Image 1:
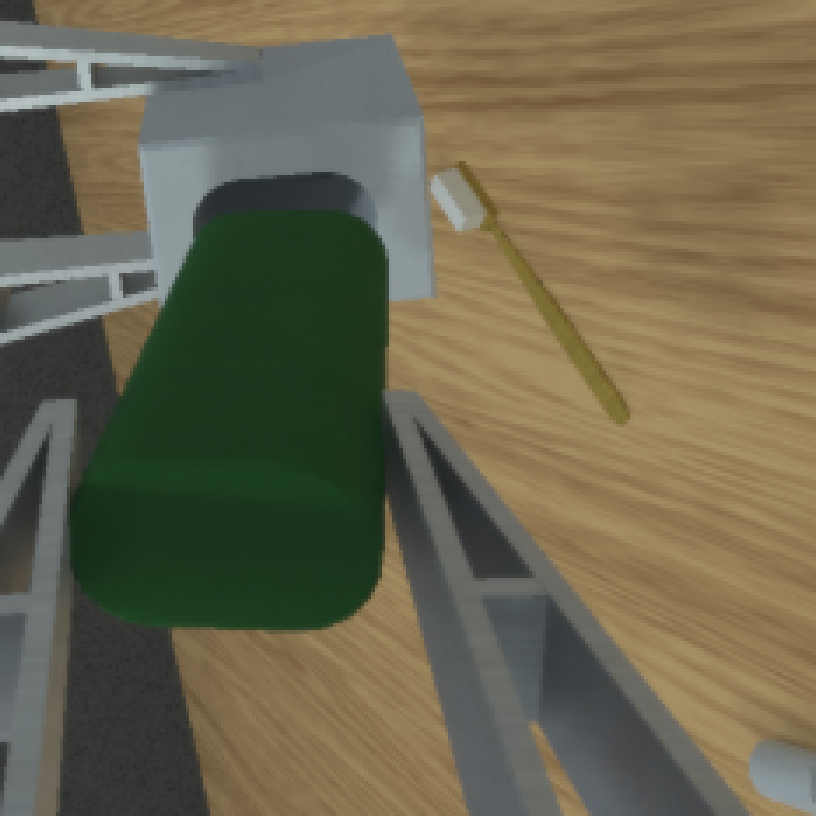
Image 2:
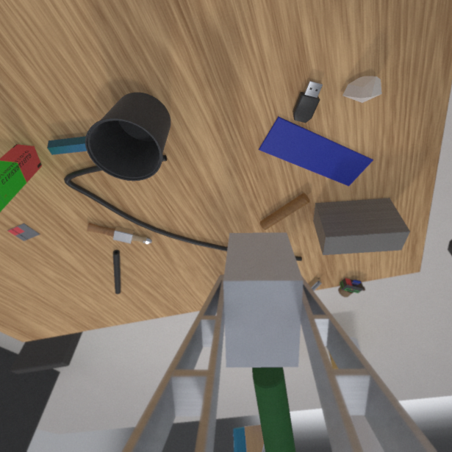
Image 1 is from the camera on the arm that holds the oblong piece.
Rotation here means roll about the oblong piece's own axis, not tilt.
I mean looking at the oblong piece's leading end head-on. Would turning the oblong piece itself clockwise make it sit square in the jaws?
no

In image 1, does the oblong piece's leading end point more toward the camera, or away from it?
away

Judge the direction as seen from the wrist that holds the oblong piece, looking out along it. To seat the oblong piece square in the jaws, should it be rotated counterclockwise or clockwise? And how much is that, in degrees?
clockwise, 3 degrees

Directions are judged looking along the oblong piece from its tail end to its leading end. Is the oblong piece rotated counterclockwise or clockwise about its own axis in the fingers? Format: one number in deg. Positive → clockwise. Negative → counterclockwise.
-3
